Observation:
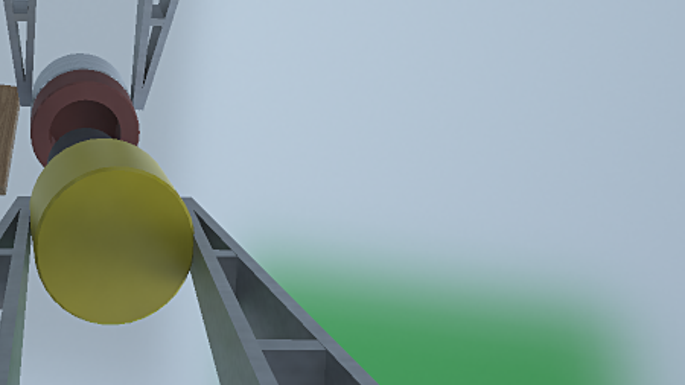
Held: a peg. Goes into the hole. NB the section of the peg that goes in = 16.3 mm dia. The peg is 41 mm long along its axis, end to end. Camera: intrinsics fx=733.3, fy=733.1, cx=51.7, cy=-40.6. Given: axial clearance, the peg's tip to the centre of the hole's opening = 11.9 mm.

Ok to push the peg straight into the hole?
No. Tilt the peg's tail end 4° to the left and 5° away from the viewer, pivoting on its leading end. Shift the peg 0.1 cm to the right and 0.1 cm toward the viewer. Then slide it straight in.
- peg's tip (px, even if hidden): (83, 162)
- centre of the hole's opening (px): (85, 134)
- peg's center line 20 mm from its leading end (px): (97, 197)
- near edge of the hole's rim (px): (79, 100)
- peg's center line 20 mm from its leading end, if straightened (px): (90, 208)
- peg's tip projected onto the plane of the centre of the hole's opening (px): (80, 139)
